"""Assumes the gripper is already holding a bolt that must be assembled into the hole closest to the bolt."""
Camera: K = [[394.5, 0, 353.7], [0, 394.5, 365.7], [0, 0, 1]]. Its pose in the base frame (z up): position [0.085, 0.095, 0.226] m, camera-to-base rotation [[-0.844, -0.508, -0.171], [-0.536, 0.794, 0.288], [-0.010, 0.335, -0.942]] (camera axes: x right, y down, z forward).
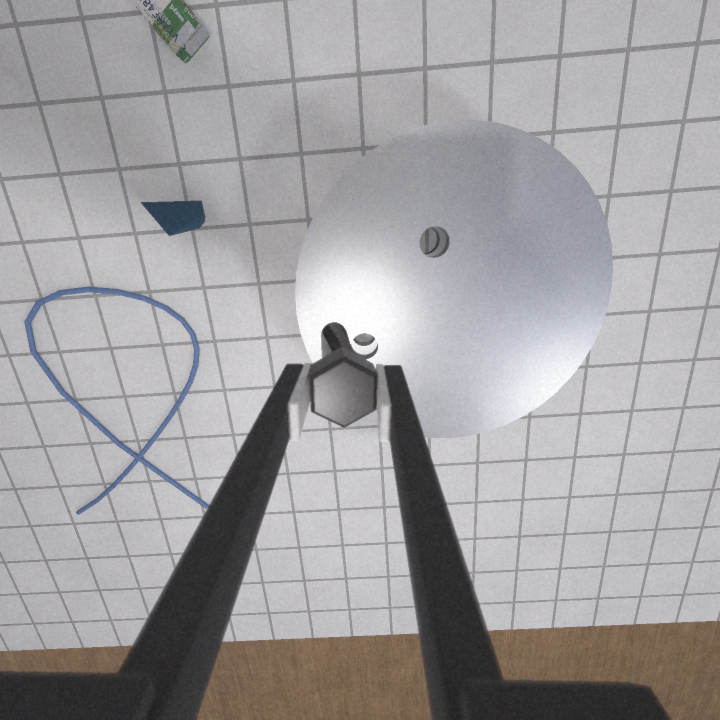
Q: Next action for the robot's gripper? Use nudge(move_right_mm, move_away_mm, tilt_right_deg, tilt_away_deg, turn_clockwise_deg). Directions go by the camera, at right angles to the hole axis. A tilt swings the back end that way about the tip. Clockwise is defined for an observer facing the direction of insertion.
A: nudge(14.5, 9.0, -6, 2, 0)
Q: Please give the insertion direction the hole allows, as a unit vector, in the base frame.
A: [0.00, 0.00, -1.00]
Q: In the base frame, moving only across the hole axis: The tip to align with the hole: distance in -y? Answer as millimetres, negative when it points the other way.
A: -1.1
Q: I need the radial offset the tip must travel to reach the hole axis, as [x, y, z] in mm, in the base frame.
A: [-17.0, 1.1, 0.0]
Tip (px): (334, 334)
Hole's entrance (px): (364, 346)
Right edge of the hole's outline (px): (378, 347)
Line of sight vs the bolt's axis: 14°
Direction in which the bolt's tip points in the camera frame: [-0.09, -0.31, 0.95]
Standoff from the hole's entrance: 15.7 mm
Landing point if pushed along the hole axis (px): (336, 326)
